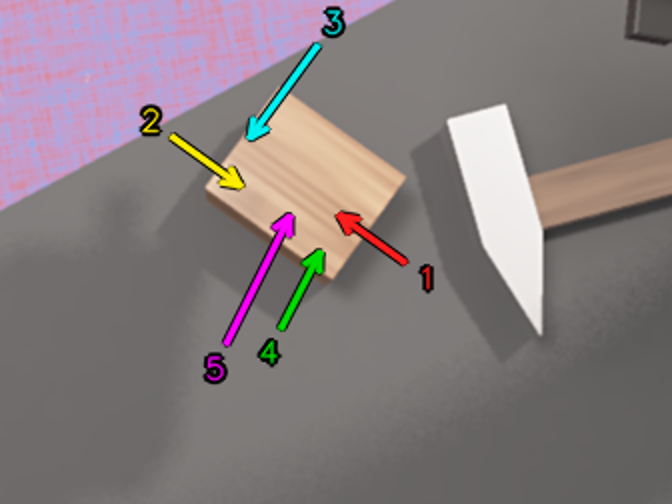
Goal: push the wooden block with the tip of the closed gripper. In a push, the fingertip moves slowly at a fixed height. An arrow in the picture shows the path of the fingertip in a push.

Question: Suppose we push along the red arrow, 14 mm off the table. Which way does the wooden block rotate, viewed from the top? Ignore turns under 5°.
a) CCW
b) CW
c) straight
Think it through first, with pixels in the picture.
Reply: The push goes from (404, 261) to (340, 216).
In the picture, it goes mostly left.
The center of mass is at (303, 188).
The push's line passes through the center of mass.
Pushing left, through the center of mass, slides it with almost no turn.
Answer: c
